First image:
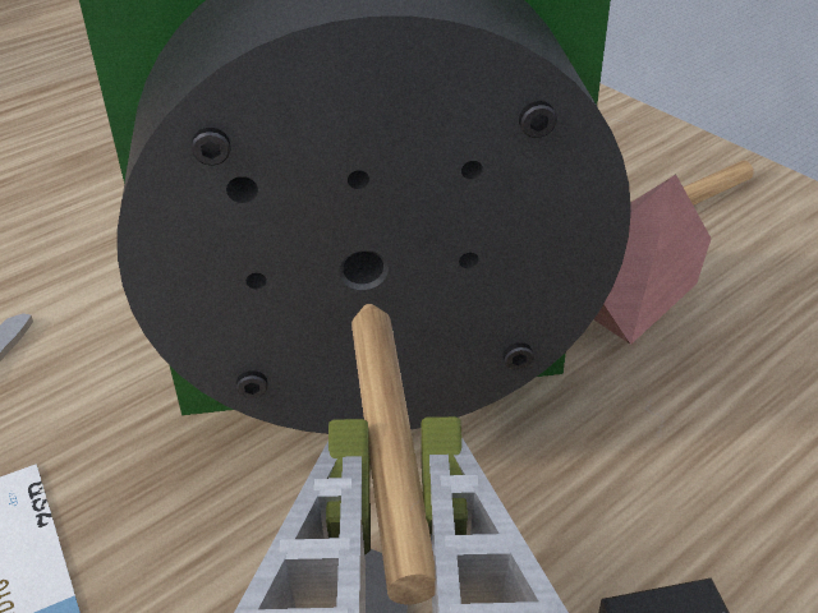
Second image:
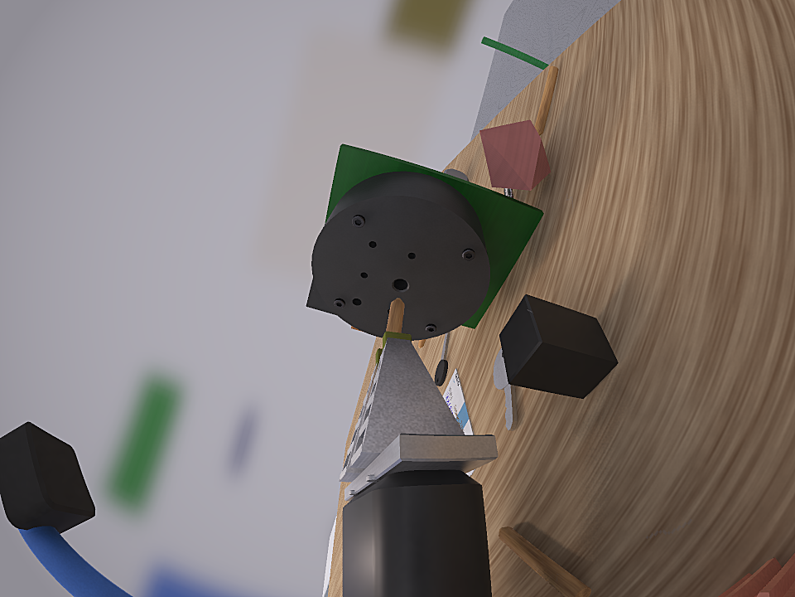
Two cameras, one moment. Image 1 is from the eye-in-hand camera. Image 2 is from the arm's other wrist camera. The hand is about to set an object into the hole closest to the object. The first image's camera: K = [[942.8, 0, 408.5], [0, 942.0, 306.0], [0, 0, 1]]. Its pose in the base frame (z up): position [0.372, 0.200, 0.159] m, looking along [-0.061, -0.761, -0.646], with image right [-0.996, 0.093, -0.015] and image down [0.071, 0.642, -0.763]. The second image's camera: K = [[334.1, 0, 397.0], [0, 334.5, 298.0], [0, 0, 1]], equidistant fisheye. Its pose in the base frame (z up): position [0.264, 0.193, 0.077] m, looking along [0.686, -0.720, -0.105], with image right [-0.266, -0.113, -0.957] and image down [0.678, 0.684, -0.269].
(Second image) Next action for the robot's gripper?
It's lined up and straight, so slide it straight in.
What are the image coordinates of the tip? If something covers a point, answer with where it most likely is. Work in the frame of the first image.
[369, 308]
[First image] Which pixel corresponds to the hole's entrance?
[363, 270]
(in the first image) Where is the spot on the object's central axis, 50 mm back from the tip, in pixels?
[410, 572]
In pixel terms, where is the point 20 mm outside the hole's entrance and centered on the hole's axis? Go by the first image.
[376, 350]
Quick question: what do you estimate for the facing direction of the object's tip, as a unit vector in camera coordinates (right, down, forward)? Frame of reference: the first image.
[-0.13, -0.64, 0.76]
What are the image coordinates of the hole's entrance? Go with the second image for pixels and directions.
[400, 285]
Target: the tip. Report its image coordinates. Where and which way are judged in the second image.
[398, 299]
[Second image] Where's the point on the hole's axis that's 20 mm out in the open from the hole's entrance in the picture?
[396, 314]
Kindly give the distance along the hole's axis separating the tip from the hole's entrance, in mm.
10.0 mm
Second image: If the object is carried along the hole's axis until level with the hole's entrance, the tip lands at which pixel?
[400, 285]
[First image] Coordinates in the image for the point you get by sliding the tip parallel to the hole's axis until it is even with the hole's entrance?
[362, 270]
